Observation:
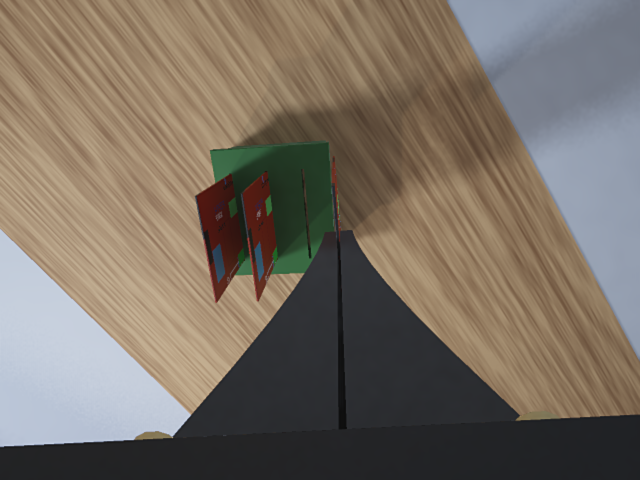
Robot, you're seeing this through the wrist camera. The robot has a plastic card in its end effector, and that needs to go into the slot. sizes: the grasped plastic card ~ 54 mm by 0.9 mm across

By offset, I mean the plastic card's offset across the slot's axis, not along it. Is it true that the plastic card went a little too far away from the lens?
No
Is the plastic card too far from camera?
No
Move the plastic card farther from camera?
Yes
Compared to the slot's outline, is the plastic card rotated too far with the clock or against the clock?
against
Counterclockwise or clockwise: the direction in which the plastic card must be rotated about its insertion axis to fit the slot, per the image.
clockwise
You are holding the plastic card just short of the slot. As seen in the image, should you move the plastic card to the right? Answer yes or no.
No
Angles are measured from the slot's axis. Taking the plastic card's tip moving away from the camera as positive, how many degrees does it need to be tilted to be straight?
-3°
